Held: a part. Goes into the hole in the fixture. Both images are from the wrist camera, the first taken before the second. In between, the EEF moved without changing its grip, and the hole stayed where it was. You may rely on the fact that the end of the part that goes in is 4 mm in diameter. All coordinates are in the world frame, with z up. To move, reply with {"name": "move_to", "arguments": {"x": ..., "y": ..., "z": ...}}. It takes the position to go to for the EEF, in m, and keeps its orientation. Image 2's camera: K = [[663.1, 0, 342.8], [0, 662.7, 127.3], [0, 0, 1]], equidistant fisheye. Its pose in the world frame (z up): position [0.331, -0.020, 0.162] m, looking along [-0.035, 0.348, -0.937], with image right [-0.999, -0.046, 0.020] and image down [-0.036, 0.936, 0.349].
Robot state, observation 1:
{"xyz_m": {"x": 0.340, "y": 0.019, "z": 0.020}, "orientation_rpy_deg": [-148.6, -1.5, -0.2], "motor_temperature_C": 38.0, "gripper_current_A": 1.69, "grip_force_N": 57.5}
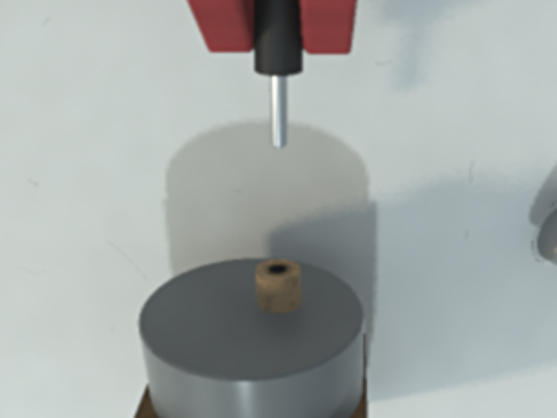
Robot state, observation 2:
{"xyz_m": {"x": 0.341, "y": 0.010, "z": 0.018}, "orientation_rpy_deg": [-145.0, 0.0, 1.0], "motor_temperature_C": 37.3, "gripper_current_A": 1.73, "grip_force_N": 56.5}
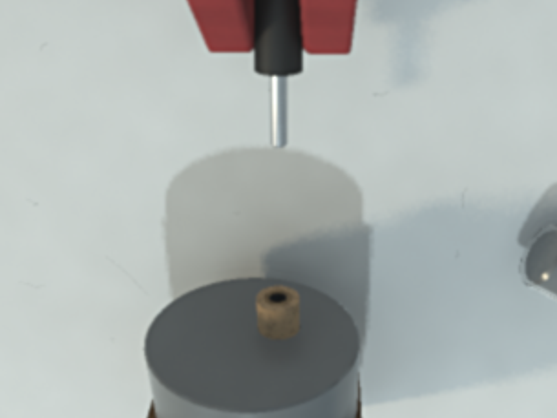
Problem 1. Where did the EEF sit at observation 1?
{"x": 0.340, "y": 0.019, "z": 0.020}
